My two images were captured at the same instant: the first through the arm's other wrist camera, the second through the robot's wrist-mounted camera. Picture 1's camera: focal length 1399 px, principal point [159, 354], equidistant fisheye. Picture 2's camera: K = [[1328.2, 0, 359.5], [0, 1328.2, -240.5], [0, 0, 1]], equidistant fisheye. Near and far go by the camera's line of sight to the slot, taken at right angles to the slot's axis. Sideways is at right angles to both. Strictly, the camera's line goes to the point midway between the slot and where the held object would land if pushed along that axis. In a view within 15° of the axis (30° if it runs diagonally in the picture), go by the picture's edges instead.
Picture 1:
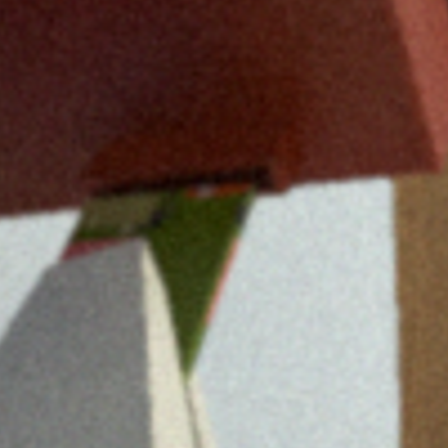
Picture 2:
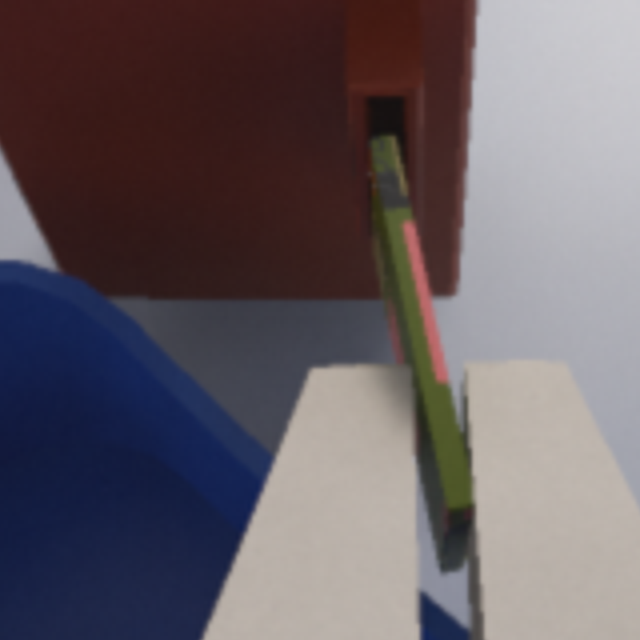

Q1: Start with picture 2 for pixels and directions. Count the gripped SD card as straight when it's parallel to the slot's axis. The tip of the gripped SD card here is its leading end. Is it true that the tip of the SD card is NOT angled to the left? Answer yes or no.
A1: no

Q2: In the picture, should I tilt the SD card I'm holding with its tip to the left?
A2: No
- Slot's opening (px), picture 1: [180, 187]
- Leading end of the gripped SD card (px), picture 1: [169, 197]
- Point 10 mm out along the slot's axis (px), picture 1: [154, 230]
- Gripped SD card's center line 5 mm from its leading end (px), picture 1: [157, 224]
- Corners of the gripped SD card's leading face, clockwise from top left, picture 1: [86, 199], [251, 183], [257, 195], [92, 211]
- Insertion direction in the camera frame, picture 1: [0.33, -0.63, 0.70]
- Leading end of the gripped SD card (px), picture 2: [383, 201]
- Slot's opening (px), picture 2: [387, 171]
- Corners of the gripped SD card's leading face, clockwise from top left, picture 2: [368, 137], [394, 133], [396, 255], [374, 259]
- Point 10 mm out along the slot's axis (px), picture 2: [389, 270]
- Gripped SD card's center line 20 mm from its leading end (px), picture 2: [427, 408]
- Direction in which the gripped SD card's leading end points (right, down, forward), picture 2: [-0.17, -0.68, 0.72]
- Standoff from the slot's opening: 3.0 mm
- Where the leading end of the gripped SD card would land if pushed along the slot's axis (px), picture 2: [383, 173]
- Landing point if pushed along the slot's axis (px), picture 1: [176, 185]
